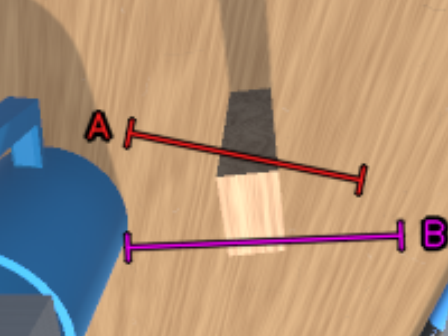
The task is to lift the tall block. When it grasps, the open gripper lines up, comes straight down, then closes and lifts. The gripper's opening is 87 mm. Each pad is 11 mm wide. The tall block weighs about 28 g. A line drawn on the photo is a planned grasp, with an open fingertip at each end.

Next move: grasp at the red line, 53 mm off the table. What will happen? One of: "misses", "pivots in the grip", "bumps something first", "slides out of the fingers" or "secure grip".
secure grip
